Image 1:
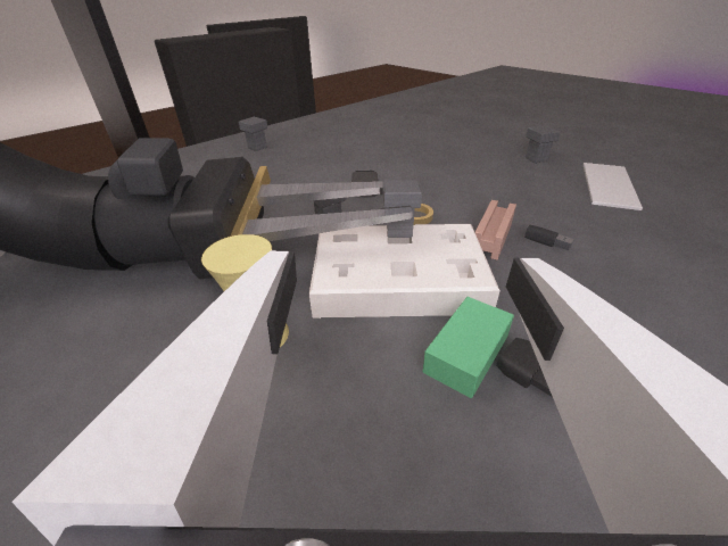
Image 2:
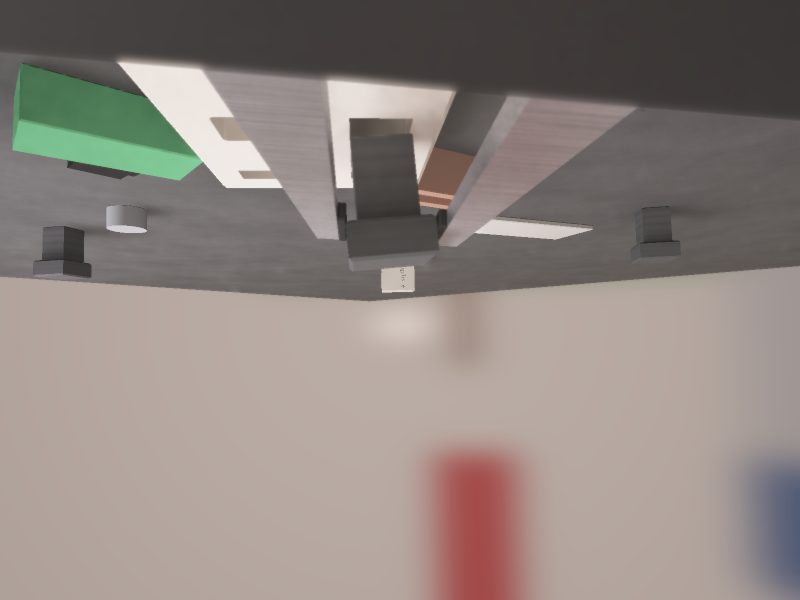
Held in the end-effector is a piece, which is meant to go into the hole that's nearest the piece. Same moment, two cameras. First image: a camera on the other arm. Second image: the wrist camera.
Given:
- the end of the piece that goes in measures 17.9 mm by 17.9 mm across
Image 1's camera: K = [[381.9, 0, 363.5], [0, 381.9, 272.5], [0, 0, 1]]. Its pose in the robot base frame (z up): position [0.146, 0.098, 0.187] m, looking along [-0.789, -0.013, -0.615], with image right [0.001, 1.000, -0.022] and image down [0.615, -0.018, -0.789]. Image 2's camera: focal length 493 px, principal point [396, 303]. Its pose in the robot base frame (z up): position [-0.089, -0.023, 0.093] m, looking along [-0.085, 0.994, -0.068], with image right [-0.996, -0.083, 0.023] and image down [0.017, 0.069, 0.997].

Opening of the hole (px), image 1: [399, 237]
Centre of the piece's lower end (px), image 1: [399, 232]
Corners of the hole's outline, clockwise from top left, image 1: [386, 231], [410, 230], [412, 243], [387, 244]
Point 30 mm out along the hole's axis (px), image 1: [400, 201]
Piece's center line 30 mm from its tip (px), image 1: [401, 193]
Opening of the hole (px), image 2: [379, 131]
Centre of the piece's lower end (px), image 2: [379, 145]
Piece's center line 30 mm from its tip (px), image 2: [389, 244]
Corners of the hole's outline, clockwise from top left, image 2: [349, 117], [413, 118], [406, 143], [349, 143]
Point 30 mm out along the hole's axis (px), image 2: [381, 229]
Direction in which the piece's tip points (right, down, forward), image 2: [-0.10, -0.99, 0.04]
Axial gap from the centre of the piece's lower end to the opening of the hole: 4 mm
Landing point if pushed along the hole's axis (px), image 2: [379, 131]
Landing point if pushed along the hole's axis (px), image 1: [399, 237]

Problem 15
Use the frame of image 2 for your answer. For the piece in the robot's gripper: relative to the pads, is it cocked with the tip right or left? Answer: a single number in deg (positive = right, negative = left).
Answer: -8.4

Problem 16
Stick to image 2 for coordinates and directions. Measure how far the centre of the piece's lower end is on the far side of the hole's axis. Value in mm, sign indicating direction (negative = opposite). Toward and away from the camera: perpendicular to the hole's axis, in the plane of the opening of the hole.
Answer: 0

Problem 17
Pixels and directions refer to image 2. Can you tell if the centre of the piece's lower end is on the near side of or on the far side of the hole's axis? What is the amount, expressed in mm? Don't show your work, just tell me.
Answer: 0 mm

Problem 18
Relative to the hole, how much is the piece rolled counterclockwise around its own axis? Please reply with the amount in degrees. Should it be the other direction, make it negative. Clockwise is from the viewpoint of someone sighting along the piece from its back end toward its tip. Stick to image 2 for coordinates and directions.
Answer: 0.0

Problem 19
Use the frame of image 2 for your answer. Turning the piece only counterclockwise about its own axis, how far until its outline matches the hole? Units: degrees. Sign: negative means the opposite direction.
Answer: 0.0

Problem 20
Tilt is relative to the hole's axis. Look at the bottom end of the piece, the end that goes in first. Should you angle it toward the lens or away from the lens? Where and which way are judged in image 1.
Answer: away

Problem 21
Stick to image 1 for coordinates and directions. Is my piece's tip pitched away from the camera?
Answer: No.

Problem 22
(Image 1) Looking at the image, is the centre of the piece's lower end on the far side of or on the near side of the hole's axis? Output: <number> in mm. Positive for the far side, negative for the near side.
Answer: 0
